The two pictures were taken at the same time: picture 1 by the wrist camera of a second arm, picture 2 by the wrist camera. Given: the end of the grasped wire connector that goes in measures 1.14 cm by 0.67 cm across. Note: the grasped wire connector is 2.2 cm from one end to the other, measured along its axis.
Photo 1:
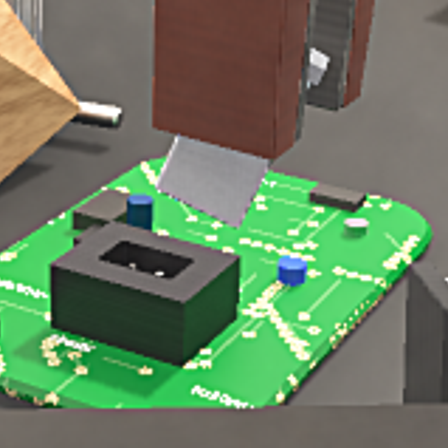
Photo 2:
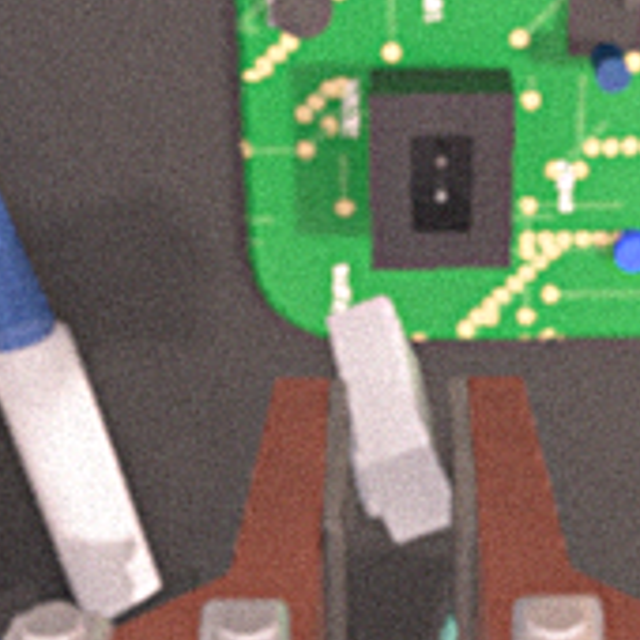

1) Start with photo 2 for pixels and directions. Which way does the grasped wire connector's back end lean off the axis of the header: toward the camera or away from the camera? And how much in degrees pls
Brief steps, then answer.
If it were straight, the grasped wire connector would be seen about 26° from end-on
It's seen about 46° from end-on
Its back end leans 46 - 26 = 20° away from the camera, so its tip points toward the camera
So: away, 20°
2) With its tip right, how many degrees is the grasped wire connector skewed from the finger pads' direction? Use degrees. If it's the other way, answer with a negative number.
-11
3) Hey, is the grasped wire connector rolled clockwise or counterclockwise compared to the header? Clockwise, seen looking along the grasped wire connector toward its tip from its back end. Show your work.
Across its tip, its midline runs from [342, 349] to [401, 328]
Matched to the header, that would run from [340, 342] to [402, 334]
So it's rolled about 18° counterclockwise
So: counterclockwise
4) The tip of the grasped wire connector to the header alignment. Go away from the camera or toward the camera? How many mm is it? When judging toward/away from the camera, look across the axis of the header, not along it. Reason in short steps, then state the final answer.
Photo 2: tip at [371, 338], header at [441, 184]
Photo 1: tip at [200, 201], header at [146, 259]
Let g be the gap along the axis, d the offset away from photo 2's camera, and s the offset to the right in photo 2
s ≈ -8.0 mm
In photo 2 it looks 15.7 mm out along the axis: 0.36 g + 0.93 d + 0.05 s = 15.7
In photo 1 it looks 7.1 mm out along the axis: 0.9 g - 0.22 d + 0.39 s = 7.1
Solving: g = 14.2 mm, d = 11.8 mm
So: toward, 11.8 mm
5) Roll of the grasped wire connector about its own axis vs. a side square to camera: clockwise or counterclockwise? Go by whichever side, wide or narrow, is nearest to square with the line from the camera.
counterclockwise
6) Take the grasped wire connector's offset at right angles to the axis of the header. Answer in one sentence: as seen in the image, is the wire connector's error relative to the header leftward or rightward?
Its error is leftward.
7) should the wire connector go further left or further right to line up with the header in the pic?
further right
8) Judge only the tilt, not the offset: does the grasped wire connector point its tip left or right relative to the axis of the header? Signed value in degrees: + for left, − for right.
10
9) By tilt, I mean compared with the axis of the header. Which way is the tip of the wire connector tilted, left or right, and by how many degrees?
Left, 10 degrees
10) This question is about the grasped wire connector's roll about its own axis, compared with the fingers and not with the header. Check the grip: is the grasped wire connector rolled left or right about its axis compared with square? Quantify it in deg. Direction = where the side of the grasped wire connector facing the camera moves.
left, 16°
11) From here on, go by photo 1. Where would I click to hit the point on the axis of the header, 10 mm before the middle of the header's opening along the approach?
[147, 190]
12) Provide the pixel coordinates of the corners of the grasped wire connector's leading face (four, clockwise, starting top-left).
[162, 172], [245, 212], [238, 231], [152, 189]
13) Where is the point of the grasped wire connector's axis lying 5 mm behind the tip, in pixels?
[216, 165]
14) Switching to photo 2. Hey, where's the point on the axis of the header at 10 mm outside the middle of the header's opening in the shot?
[444, 218]
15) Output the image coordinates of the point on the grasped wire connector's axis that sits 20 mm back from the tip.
[408, 480]
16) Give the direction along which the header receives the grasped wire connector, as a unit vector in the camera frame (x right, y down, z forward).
[-0.01, -0.44, 0.90]
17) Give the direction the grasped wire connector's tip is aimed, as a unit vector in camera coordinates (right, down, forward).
[-0.19, -0.69, 0.69]
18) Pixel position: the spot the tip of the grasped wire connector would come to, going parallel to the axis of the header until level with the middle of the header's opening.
[372, 283]
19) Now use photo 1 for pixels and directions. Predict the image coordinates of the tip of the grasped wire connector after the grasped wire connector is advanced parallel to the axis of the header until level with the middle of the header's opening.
[196, 305]
